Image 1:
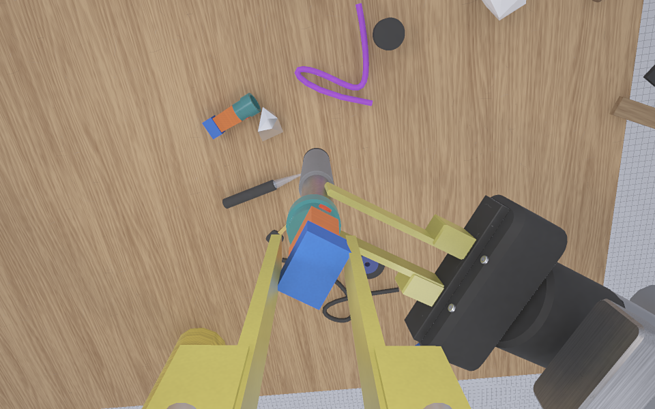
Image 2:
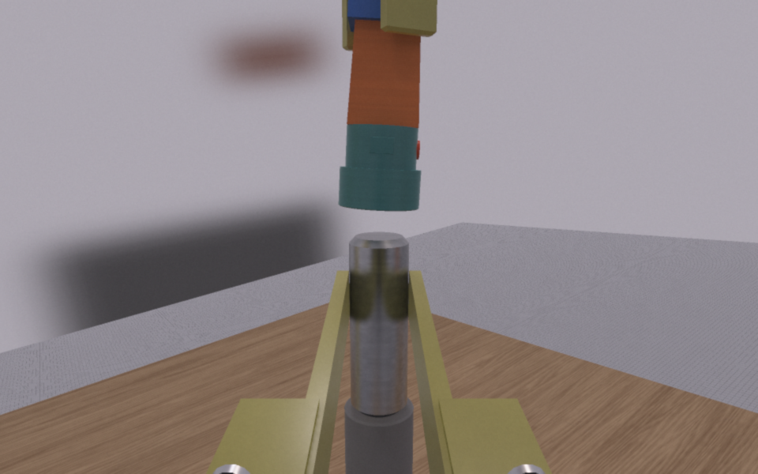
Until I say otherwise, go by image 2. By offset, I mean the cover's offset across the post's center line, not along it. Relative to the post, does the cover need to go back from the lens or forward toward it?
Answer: Forward toward the lens, 1.7 mm.
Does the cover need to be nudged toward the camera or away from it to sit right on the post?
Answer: Toward it
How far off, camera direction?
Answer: 1.7 mm too far from the camera.
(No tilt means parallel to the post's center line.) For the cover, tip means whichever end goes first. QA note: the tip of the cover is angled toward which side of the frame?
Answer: Left
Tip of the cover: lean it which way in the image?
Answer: Right
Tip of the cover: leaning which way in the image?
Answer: Left
